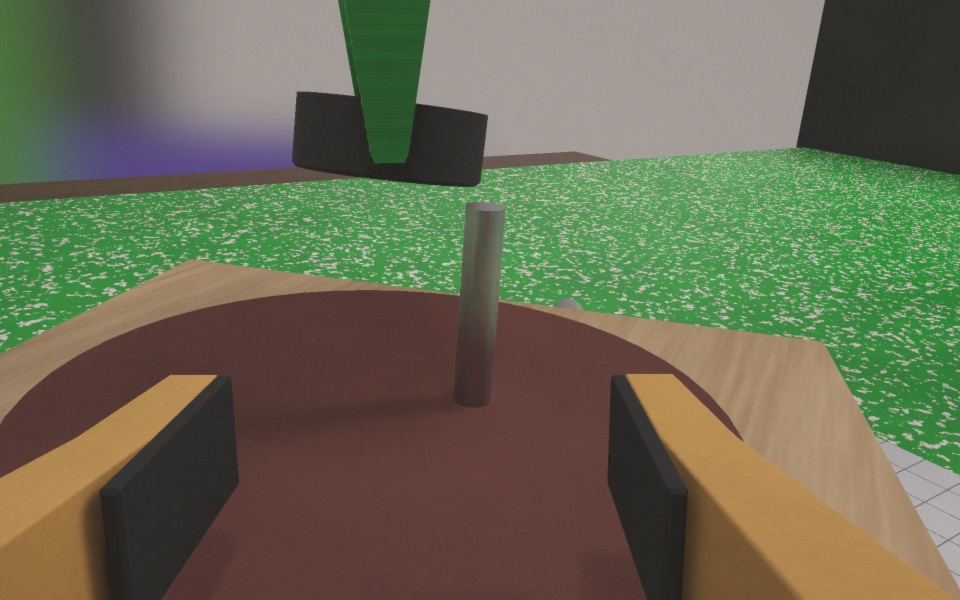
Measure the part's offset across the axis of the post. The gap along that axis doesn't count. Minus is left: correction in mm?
19.8 mm
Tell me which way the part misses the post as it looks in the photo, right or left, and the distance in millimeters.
Left, 19.8 millimeters
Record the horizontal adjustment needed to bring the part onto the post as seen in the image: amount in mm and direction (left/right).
19.8 mm right
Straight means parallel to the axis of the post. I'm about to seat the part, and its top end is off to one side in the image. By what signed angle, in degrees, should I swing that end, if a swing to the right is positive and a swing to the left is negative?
-3°
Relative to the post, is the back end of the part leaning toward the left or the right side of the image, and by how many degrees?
Toward the right side, 3 degrees
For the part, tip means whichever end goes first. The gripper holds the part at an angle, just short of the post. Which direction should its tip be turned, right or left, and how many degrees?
Right, 3 degrees
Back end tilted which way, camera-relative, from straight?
Away from the camera.
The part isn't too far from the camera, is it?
Yes, it is.
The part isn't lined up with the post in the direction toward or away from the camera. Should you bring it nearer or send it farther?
Nearer
